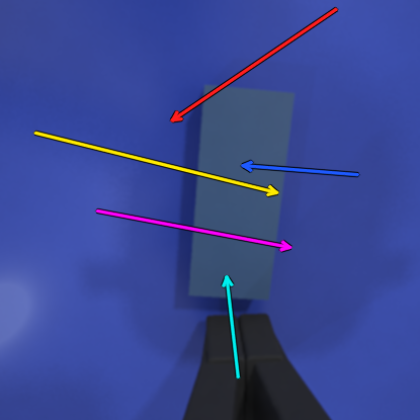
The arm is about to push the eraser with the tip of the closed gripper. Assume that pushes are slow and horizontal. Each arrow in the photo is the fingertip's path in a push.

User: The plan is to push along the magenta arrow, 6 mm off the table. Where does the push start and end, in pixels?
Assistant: From (97, 210) to (289, 247)

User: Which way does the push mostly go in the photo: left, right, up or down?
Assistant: right

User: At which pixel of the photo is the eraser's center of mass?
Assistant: (236, 194)

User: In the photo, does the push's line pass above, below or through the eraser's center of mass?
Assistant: Below it

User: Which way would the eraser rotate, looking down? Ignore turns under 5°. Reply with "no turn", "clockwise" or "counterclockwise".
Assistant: counterclockwise
